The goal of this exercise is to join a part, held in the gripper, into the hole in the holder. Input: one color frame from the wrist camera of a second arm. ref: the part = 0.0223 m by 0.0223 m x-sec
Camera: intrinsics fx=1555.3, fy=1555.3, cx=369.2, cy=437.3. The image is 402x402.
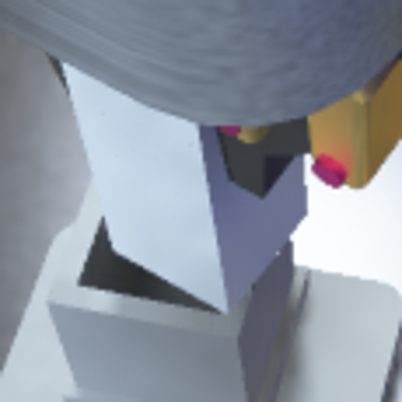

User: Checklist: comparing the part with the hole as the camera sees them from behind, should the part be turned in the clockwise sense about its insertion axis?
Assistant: No

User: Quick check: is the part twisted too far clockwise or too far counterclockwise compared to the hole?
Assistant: clockwise

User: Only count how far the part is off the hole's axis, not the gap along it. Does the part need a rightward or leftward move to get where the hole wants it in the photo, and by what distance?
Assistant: Leftward, 6.9 mm

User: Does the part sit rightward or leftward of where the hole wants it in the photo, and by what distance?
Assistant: Rightward, 6.9 mm
